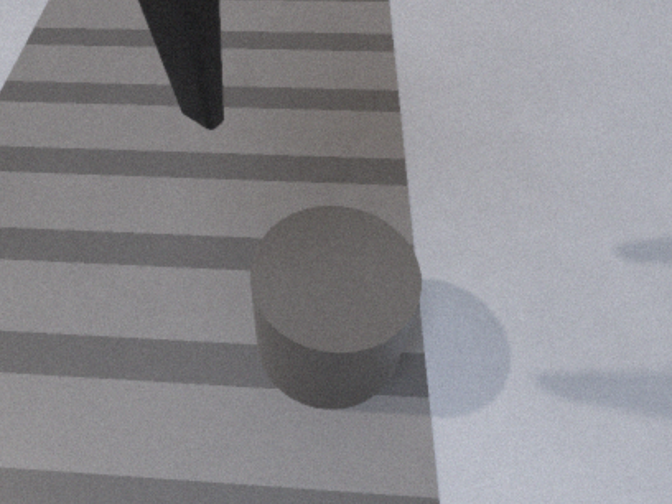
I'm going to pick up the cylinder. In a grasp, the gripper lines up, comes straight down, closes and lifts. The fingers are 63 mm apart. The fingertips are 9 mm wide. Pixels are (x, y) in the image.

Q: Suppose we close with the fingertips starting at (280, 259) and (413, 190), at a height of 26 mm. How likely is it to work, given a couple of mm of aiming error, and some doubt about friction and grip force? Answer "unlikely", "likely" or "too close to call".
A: unlikely
